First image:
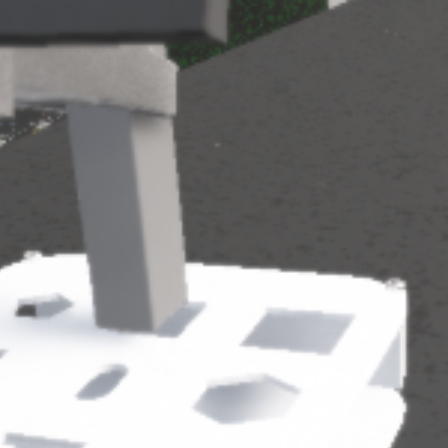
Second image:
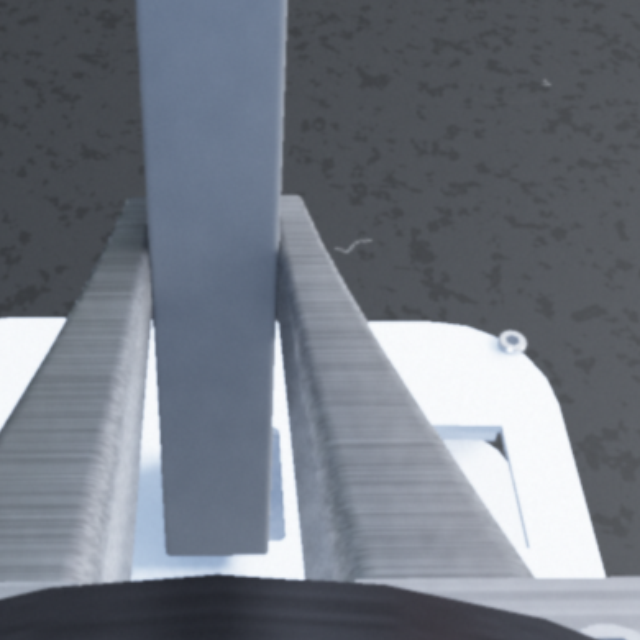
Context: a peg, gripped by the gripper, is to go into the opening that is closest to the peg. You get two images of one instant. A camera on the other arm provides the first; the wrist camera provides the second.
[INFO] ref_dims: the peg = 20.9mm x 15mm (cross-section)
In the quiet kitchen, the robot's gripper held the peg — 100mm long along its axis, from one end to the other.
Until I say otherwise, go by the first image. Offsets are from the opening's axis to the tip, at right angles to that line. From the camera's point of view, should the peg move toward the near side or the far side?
Toward the far side.
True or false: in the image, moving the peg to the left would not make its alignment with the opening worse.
False
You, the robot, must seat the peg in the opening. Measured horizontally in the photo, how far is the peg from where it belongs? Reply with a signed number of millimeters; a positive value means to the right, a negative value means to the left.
-4.7 mm
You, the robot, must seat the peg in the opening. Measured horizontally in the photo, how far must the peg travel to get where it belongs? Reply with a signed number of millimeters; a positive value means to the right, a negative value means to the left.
+4.7 mm
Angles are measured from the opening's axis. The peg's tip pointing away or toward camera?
toward
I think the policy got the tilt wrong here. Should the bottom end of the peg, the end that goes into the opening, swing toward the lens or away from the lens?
away
